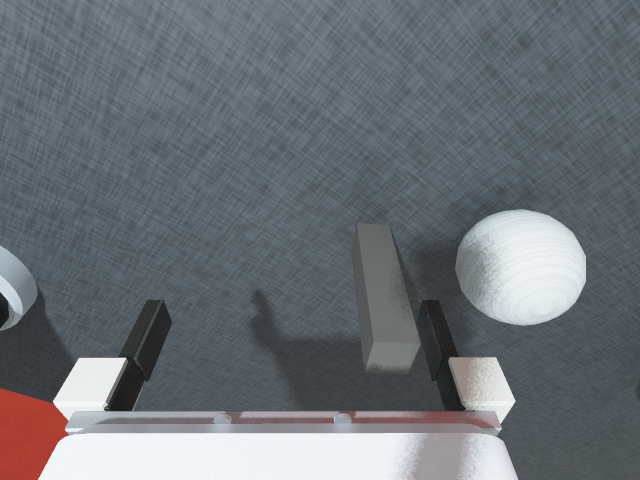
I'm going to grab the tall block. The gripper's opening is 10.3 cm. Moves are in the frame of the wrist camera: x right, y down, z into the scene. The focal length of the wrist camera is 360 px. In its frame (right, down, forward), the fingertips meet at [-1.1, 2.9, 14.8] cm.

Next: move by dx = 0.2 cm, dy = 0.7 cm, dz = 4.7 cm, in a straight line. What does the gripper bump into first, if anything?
The tall block

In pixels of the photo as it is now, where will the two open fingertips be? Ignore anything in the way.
[208, 305] and [398, 306]

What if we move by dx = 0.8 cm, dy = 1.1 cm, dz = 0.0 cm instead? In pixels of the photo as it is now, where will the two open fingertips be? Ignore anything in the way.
[187, 337] and [438, 337]

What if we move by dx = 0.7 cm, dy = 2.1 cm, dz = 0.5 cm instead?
[190, 357] and [432, 357]

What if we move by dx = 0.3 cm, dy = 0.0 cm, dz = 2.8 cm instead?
[199, 299] and [409, 299]

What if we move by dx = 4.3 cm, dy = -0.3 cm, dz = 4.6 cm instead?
[284, 289] and [475, 289]

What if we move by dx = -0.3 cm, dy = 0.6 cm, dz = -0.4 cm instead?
[158, 328] and [415, 328]

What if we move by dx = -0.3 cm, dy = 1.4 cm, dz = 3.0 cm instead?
[187, 327] and [395, 327]

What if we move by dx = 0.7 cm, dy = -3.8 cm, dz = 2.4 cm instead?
[205, 222] and [420, 222]

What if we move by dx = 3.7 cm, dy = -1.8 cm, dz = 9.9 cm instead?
[282, 255] and [432, 255]
